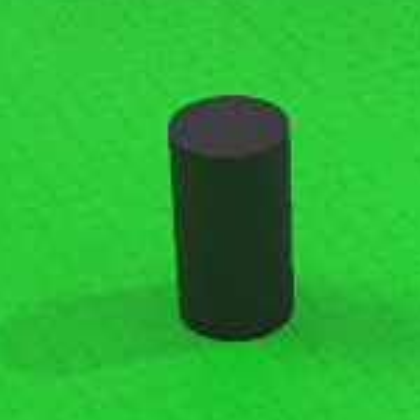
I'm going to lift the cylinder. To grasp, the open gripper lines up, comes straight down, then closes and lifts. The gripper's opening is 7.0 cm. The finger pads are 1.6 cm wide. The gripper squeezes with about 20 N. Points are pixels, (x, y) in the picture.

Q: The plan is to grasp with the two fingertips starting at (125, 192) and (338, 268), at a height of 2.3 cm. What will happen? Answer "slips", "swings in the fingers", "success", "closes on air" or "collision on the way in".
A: success
